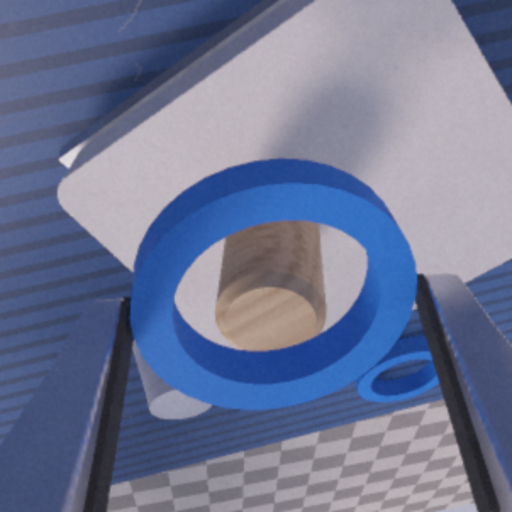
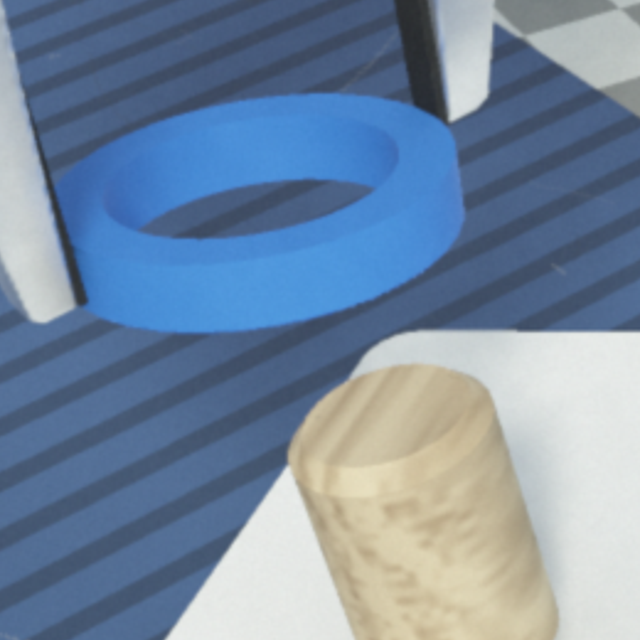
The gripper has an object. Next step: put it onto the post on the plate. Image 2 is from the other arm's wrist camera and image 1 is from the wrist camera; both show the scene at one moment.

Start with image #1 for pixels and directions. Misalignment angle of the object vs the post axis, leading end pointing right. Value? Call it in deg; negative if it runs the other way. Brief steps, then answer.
Leading end at (272, 277)
10 mm back along its center line: (282, 321)
If it were straight, that would be at (270, 322)
The difference has a component of 12.0 px right
At about 7.24 px/mm, that's 12.0 / 7.24 = 1.7 mm
Its back end leans asin(1.7 / 10) = 10° that way, so its leading end points left
Final answer: -10
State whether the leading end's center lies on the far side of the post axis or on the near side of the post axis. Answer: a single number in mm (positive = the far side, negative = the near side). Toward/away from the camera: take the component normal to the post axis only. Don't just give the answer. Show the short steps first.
Image #1: leading end at (272, 277), post at (270, 323)
Image #2: leading end at (262, 240), post at (384, 414)
Let g be the gap along the axis, d the offset away from image #1's camera, and s the offset to the right in image #1
s ≈ 0.0 mm
In image #1 it looks -6.8 mm out along the axis: 0.68 g + 0.74 d = -6.8
In image #2 it looks 20.5 mm out along the axis: 0.85 g - 0.51 d + 0.16 s = 20.5
Solving: g = 12.0 mm, d = -20.2 mm
Final answer: -20.2
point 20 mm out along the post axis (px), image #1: (268, 410)
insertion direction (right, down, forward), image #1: [-0.03, -0.51, 0.86]
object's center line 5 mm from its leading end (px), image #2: (254, 194)
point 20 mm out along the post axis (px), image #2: (324, 240)
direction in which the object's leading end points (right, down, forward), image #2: [0.14, 0.85, 0.51]
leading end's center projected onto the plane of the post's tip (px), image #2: (297, 338)
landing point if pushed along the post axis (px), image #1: (273, 232)
